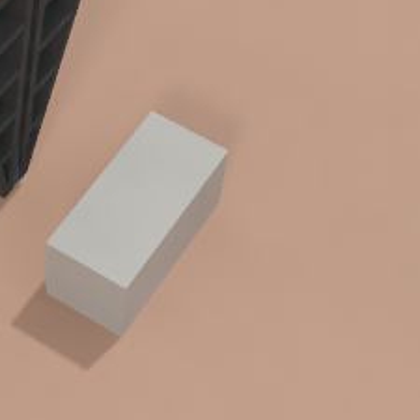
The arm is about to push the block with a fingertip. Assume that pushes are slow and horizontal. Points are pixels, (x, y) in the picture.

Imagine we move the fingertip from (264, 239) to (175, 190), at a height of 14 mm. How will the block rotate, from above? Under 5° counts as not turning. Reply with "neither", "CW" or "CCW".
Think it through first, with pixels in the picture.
In the picture, it goes mostly left.
The center of mass is at (137, 222). Projected to the push's height, it's at (137, 217).
The push's line passes above the center of mass.
Pushing left, above the center of mass, turns it counterclockwise.
Answer: CCW
